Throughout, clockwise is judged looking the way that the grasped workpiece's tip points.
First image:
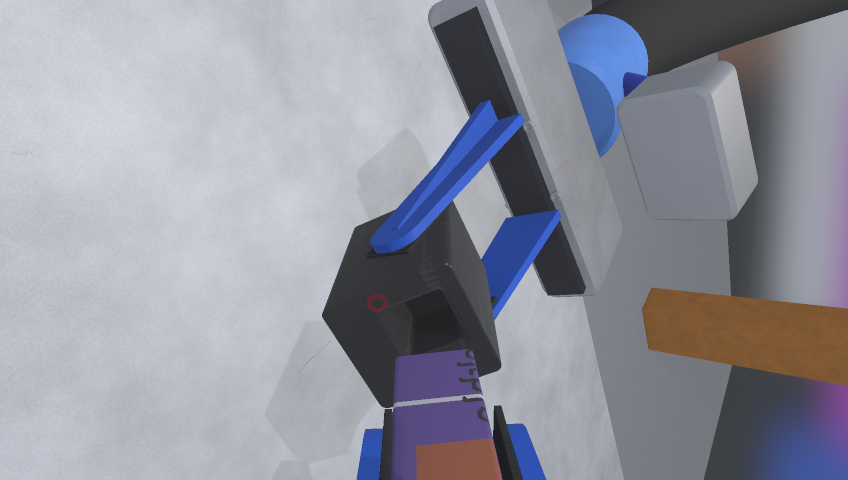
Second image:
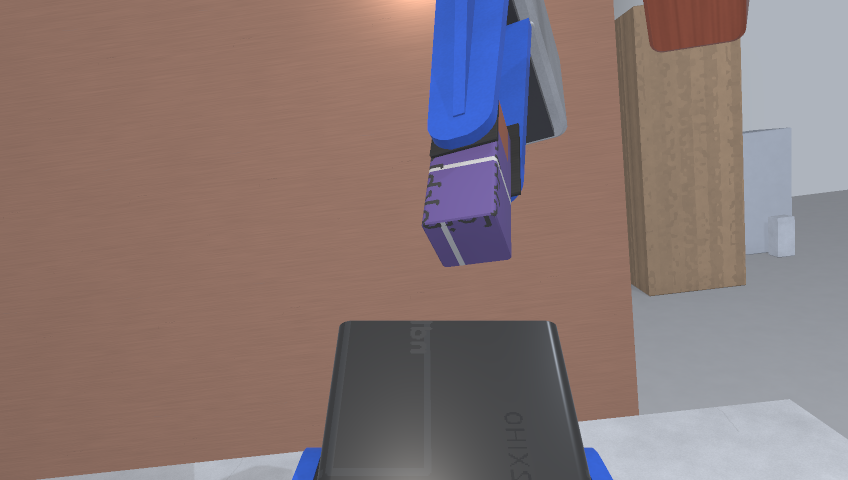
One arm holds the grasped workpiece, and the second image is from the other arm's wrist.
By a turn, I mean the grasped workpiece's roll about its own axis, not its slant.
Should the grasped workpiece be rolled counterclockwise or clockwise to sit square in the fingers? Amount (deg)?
Clockwise, 5°
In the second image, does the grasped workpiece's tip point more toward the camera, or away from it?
Toward
